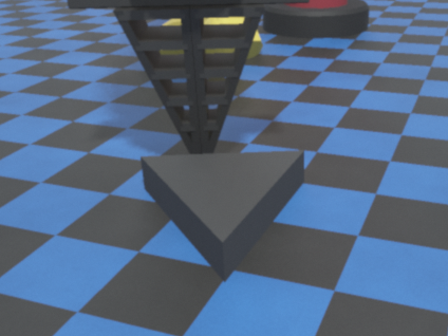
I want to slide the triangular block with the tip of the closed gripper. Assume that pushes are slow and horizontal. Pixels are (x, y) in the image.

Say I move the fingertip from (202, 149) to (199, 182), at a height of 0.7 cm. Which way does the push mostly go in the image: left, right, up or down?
down

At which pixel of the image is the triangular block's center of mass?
(223, 195)

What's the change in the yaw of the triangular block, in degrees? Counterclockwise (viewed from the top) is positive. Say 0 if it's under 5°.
6
